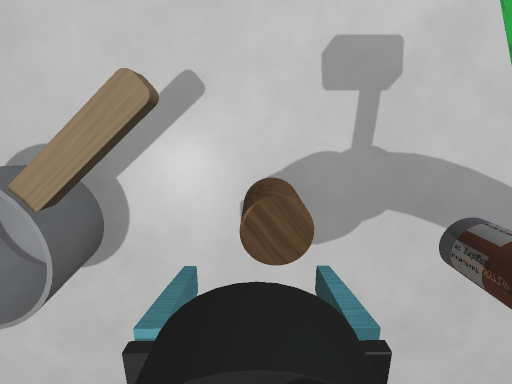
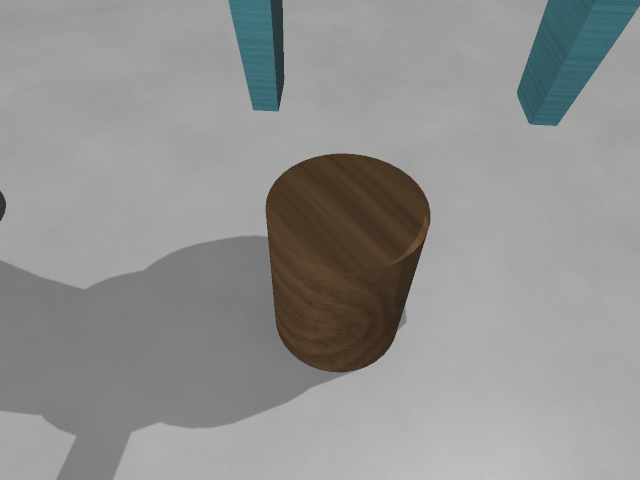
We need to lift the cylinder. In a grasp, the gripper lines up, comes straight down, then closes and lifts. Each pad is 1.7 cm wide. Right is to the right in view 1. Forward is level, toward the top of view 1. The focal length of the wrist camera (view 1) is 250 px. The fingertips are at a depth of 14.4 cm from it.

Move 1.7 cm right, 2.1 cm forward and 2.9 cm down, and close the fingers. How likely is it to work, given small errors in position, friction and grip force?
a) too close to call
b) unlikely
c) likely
c
